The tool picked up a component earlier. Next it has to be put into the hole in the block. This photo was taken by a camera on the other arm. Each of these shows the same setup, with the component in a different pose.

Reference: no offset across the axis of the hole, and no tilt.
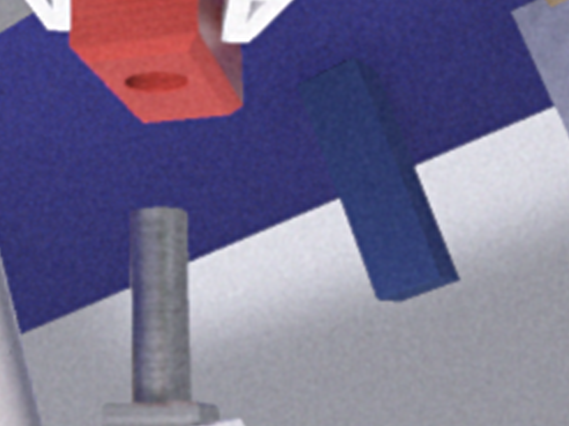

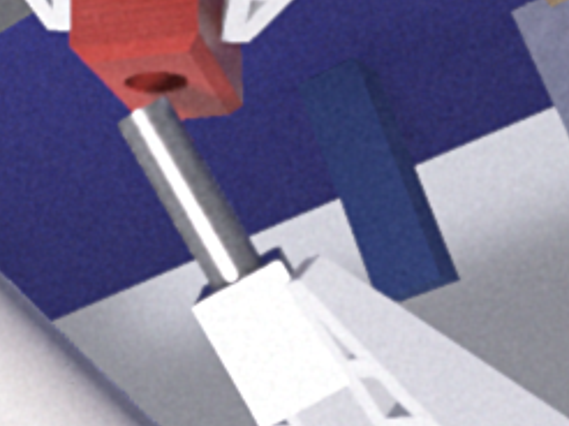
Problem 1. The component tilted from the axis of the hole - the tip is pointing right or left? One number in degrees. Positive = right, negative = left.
-29
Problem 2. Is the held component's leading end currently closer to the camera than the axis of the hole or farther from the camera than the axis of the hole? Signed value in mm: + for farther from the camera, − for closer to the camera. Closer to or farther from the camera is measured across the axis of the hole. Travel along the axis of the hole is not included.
-6.6
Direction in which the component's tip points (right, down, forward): [-0.50, -0.87, 0.02]
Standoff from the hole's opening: 6.5 mm

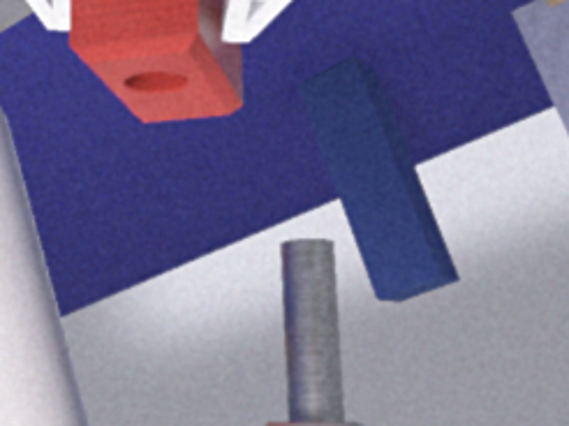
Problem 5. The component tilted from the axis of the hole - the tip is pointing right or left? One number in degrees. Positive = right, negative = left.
0
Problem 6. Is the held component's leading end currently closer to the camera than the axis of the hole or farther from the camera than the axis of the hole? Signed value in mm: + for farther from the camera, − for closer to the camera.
+14.1
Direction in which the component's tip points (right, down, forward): [0.00, -0.97, 0.25]
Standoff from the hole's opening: 24.1 mm

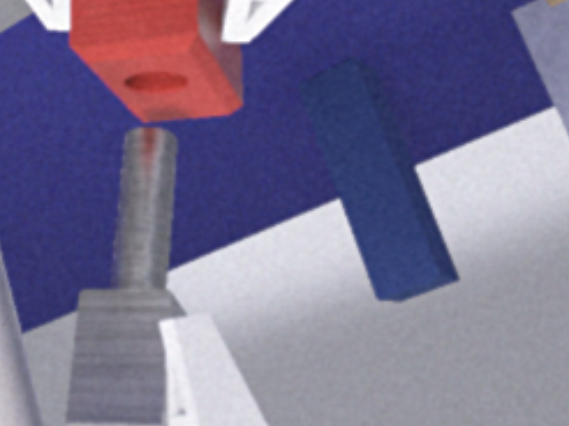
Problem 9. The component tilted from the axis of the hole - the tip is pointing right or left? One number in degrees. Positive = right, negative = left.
+5
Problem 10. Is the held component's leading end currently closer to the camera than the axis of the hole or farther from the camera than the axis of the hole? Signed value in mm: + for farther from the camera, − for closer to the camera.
+9.4
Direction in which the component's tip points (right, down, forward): [0.09, -0.90, 0.43]
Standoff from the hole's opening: 6.7 mm

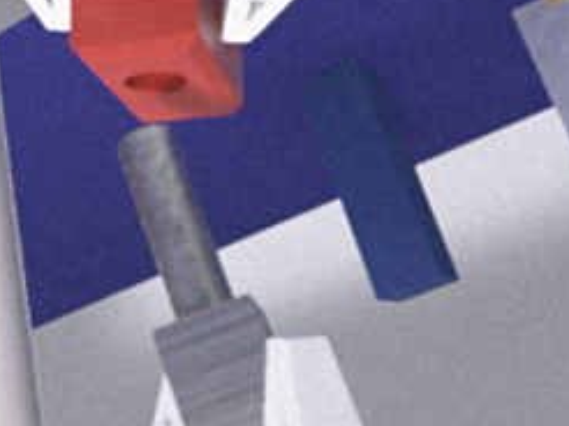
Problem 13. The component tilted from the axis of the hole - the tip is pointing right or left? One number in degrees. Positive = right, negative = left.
-18
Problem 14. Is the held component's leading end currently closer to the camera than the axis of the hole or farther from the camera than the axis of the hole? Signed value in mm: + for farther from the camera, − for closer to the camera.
-8.4
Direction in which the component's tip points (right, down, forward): [-0.30, -0.88, 0.36]
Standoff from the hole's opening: 11.7 mm

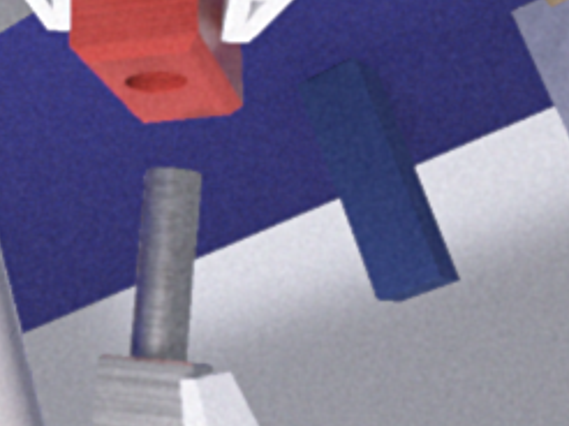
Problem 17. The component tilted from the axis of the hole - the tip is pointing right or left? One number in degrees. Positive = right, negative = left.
+6
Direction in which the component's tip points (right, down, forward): [0.09, -0.98, 0.18]
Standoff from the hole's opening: 14.9 mm
